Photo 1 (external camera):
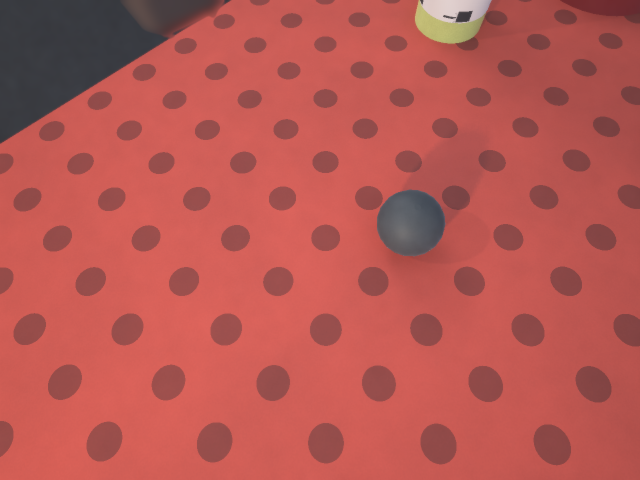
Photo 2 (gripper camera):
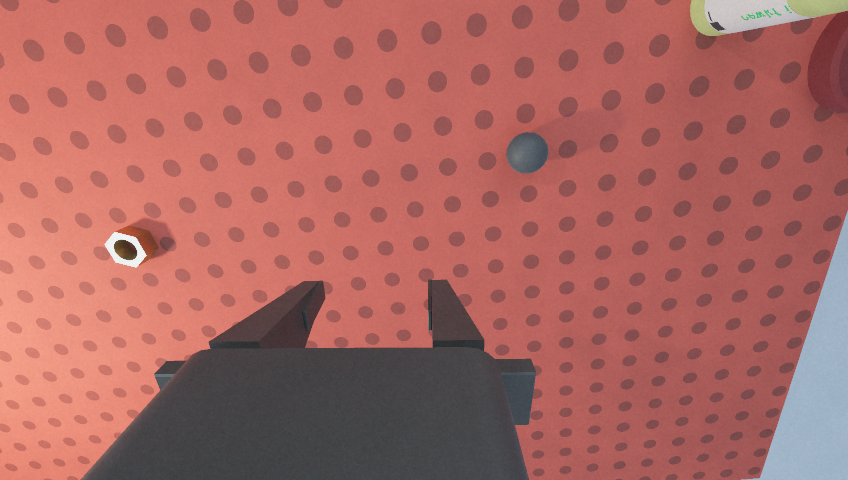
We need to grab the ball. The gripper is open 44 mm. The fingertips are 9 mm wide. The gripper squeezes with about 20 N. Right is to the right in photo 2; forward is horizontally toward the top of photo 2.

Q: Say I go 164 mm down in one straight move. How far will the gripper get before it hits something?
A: All the way
